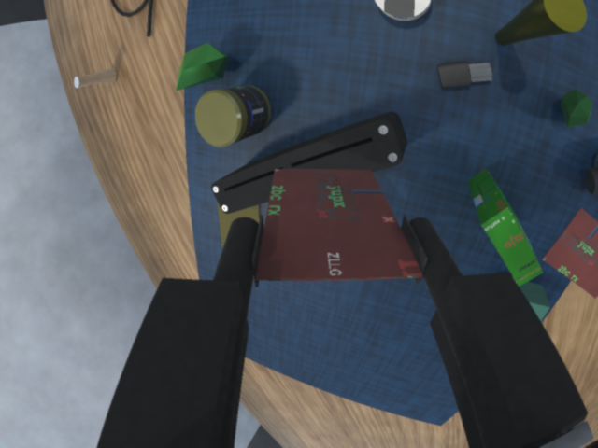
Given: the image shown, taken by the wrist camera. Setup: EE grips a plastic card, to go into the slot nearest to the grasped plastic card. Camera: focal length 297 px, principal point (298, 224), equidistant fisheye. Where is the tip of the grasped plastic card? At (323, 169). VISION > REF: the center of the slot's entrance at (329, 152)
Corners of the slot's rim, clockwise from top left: (290, 164), (371, 137), (373, 141), (292, 167)
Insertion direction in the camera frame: [0.39, -0.45, 0.80]
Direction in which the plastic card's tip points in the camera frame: [0.00, -0.55, 0.83]
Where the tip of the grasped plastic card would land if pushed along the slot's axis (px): (332, 161)
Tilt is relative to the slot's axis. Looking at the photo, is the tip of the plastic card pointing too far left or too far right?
It's pointing too far left.
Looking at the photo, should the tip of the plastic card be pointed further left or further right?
It should be pointed further right.
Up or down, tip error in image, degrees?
Up 4°
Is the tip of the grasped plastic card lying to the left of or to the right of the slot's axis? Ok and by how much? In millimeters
2 mm right
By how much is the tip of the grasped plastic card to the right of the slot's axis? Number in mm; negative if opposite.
2
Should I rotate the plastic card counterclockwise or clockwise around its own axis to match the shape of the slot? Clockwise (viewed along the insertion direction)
Counterclockwise
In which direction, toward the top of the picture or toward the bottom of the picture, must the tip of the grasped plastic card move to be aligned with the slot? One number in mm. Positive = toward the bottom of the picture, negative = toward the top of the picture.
-5
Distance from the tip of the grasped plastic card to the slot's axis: 6 mm
